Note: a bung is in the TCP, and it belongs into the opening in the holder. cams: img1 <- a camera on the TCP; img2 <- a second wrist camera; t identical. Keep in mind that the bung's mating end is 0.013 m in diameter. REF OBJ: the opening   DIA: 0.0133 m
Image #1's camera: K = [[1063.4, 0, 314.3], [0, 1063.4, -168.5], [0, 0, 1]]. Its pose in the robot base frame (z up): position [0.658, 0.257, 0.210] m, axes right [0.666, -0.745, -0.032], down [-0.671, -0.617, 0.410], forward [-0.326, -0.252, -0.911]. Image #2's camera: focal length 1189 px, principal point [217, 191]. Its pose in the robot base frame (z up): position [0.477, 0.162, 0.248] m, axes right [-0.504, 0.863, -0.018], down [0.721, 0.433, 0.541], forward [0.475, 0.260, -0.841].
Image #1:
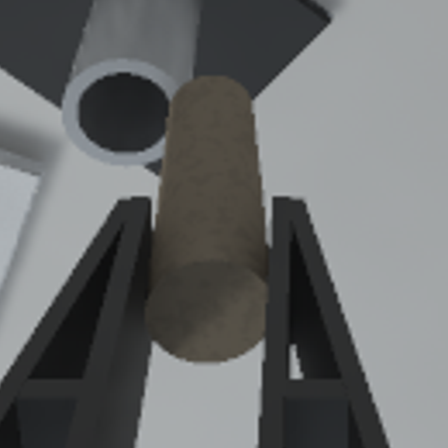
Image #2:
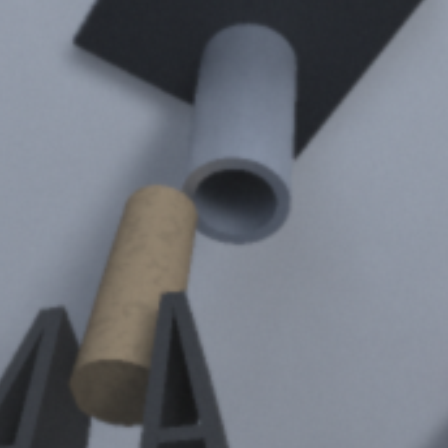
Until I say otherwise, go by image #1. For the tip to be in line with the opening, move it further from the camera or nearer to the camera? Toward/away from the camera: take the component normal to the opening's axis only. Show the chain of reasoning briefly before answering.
Image #1: tip at [211, 111], opening at [124, 113]
Image #2: tip at [161, 213], opening at [235, 202]
Let g be the gap along the axis, d the offset away from image #1's camera, and s the offset to the right in image #1
s ≈ 11.9 mm
In image #1 it looks -2.4 mm out along the axis: 0.57 g + 0.82 d - 0.05 s = -2.4
In image #2 it looks 3.0 mm out along the axis: 0.63 g - 0.77 d + 0.08 s = 3.0
Solving: g = 0.3 mm, d = -2.4 mm
Answer: Further
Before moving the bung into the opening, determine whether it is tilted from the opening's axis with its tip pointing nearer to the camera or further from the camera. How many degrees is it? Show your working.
If it were straight, the bung would be seen about 34° from end-on
It's seen about 33° from end-on
Its rear end leans 34 - 33 = 1° nearer to the camera, so its tip points further from the camera
Answer: Further, 1°
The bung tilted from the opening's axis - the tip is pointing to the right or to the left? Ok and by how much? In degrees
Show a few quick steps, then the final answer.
Tip at [211, 111]
30 mm back along its center line: [210, 262]
If it were straight, that would be at [198, 265]
The difference has a component of 11.4 px to the right
At about 8.82 px/mm, that's 11.4 / 8.82 = 1.3 mm
Its rear end leans asin(1.3 / 30) = 2° that way, so its tip points to the left
Answer: Left, 2°
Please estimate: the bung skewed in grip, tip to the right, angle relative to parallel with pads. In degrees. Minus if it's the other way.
-5
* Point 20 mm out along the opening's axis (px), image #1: [103, 209]
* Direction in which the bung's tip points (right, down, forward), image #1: [-0.09, -0.32, 0.94]
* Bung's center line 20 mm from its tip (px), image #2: [140, 301]
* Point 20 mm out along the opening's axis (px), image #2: [226, 288]
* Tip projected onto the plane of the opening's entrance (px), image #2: [161, 212]
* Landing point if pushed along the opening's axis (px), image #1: [211, 109]
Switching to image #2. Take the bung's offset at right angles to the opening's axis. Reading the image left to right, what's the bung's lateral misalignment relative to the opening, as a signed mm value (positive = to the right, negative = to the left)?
-11.4 mm
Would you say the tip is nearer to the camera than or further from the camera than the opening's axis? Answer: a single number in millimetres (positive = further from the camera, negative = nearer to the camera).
4.1
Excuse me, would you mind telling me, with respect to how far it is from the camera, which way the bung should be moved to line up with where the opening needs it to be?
Nearer the camera
